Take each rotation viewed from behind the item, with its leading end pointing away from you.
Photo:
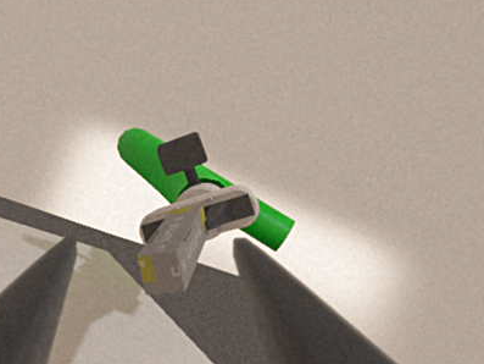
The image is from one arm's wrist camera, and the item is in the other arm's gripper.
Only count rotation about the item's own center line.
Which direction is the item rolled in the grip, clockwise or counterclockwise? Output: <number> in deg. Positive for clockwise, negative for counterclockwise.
-7

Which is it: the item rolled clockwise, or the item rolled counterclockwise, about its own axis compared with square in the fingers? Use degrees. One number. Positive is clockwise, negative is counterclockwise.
-7
